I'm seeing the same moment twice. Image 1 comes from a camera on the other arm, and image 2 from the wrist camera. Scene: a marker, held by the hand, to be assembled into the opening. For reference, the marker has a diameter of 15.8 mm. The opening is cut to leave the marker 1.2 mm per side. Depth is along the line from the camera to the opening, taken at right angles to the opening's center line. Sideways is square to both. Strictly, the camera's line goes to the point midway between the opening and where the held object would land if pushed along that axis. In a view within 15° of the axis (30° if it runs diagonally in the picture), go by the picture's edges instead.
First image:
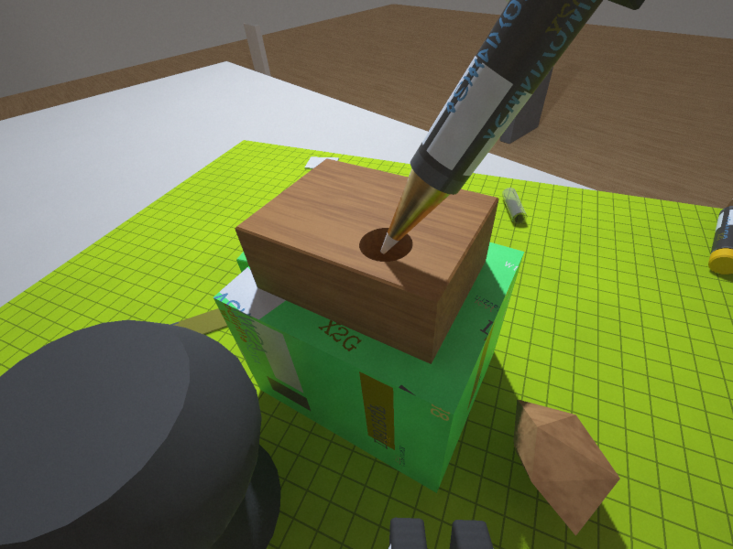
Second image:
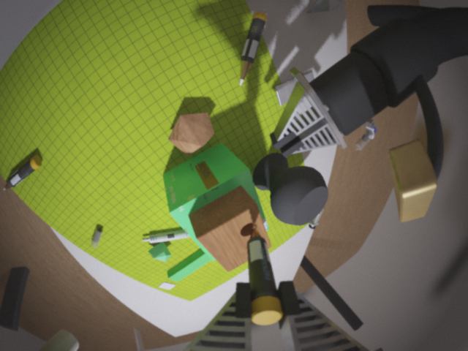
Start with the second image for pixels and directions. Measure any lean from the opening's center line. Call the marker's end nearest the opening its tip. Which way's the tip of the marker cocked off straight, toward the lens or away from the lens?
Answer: Away
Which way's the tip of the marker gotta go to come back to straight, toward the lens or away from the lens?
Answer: Toward
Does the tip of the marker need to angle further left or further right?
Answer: Further left
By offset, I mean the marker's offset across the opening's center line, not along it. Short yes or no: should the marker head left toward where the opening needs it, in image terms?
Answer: Yes
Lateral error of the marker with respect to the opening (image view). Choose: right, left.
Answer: Right
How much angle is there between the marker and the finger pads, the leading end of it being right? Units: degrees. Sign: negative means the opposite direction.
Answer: 0.0
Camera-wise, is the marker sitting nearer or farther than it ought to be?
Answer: nearer
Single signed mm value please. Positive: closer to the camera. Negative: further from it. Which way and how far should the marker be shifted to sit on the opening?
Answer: -1.2
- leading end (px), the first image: x=382, y=252
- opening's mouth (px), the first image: x=385, y=243
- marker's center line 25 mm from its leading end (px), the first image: x=424, y=190
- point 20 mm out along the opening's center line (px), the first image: x=384, y=192
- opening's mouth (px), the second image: x=248, y=229
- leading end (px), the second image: x=253, y=226
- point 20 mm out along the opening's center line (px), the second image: x=259, y=244
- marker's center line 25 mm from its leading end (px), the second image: x=256, y=240
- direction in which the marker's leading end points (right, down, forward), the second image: [0.03, -0.22, 0.97]
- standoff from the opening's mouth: 1.2 mm
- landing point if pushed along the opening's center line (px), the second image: x=253, y=225
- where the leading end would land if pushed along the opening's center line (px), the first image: x=382, y=254
